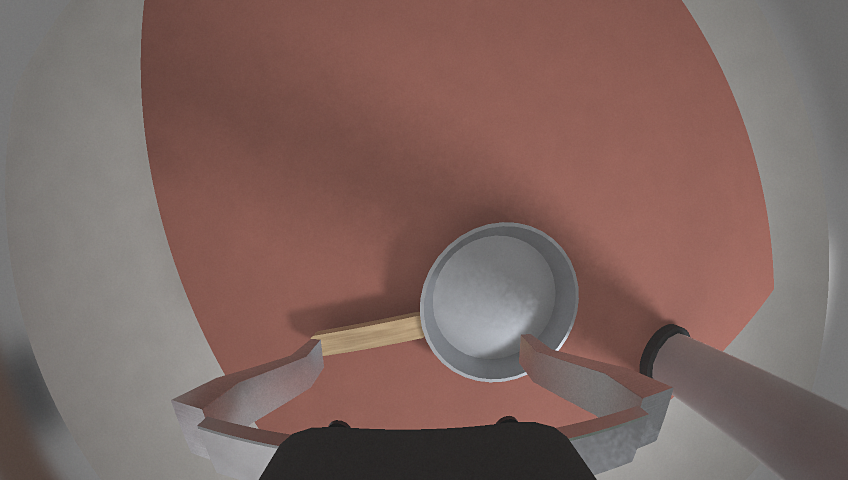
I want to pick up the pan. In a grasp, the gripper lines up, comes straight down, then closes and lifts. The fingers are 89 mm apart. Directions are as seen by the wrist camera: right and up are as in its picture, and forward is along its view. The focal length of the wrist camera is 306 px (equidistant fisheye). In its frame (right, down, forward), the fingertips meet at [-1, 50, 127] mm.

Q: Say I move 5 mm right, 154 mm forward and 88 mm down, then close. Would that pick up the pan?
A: No.

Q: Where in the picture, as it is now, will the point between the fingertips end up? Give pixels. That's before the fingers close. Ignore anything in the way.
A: [428, 379]
